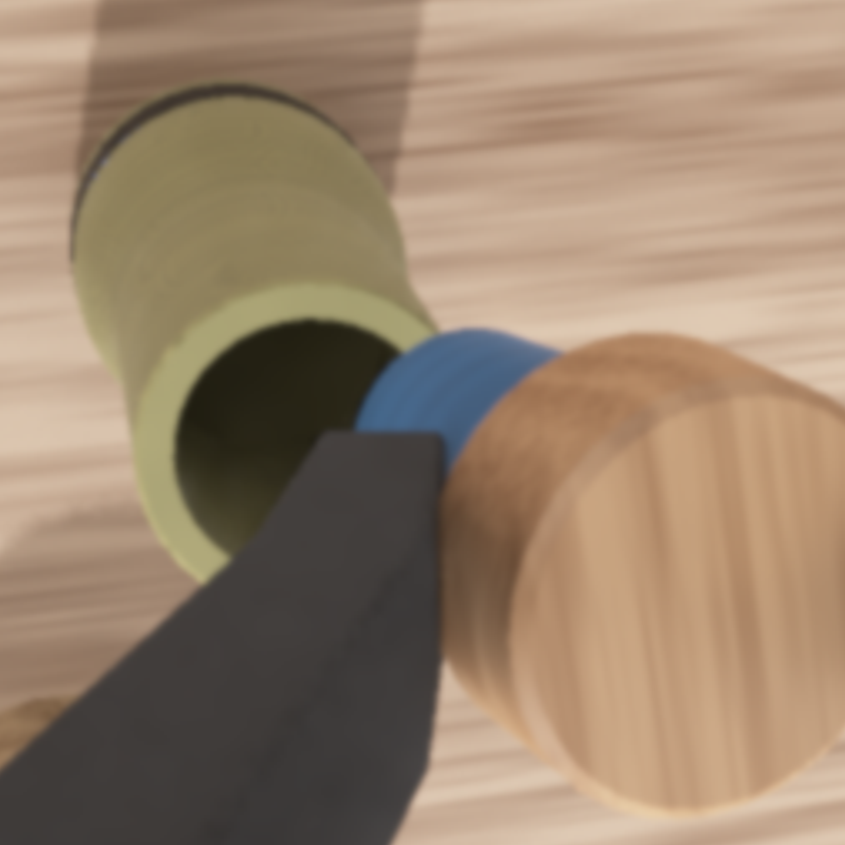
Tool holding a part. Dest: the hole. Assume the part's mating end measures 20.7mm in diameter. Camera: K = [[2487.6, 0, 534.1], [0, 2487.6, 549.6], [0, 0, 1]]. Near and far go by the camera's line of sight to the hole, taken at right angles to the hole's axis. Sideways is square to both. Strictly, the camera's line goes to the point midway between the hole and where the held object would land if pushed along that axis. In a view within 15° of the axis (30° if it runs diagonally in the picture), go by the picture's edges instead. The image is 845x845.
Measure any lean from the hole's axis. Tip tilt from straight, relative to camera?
7° toward the camera.

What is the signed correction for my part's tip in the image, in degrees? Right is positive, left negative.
14°

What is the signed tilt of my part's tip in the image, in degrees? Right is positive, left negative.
-14°

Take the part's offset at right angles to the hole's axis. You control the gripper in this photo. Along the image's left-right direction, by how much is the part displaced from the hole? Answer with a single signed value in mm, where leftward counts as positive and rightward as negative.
-10.8 mm

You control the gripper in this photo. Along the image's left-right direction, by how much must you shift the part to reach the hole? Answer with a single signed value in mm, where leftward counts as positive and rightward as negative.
+10.8 mm
